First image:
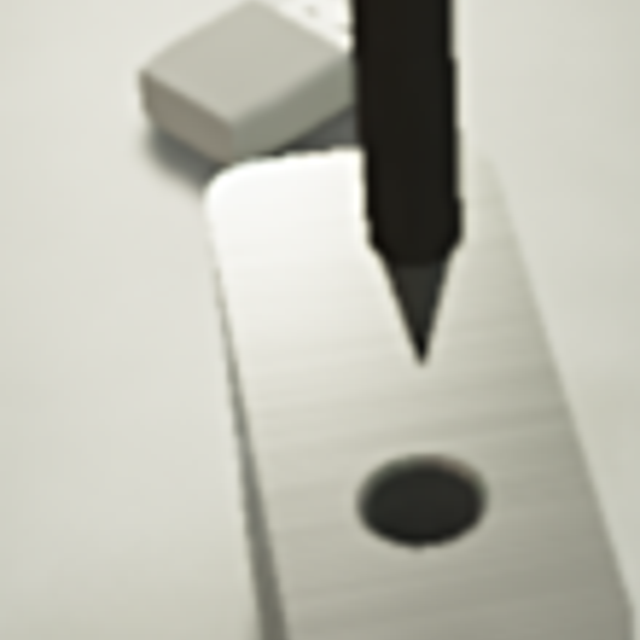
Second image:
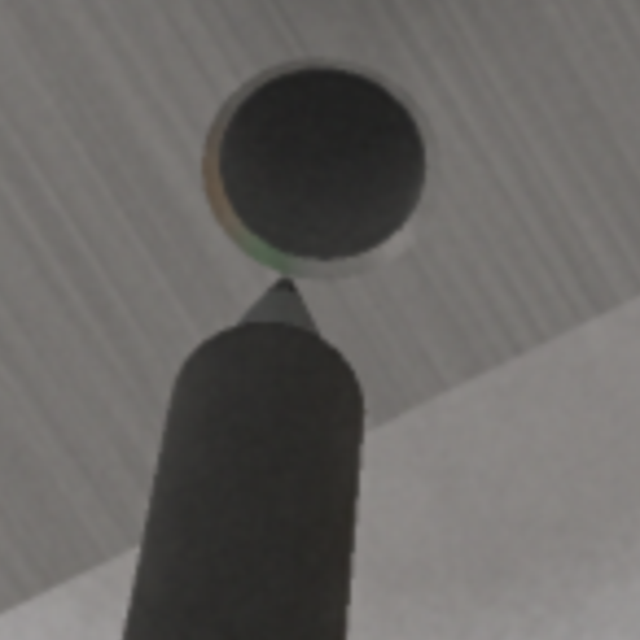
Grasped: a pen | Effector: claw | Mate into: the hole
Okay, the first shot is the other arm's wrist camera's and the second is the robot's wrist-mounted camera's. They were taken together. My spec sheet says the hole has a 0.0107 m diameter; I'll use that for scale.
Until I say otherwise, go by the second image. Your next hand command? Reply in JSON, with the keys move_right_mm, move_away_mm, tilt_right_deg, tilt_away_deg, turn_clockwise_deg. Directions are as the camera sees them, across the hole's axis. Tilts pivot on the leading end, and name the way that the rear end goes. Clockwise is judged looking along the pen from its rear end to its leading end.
{"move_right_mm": 1.0, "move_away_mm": 0.1, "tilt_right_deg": 0, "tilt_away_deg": 0, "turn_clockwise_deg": 0}
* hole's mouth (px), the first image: [422, 500]
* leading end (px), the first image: [421, 362]
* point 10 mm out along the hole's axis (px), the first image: [418, 420]
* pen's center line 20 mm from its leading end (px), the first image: [411, 186]
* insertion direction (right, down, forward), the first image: [-0.06, 0.76, 0.65]
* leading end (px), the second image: [284, 284]
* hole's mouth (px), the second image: [321, 170]
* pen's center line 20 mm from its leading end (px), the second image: [260, 462]
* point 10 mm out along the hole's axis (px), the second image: [311, 241]
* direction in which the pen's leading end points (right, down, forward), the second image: [-0.01, -0.37, 0.93]
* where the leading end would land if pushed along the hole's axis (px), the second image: [303, 165]
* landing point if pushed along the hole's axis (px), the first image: [428, 493]
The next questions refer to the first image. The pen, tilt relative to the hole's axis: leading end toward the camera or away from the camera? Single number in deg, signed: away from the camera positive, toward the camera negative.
0.3
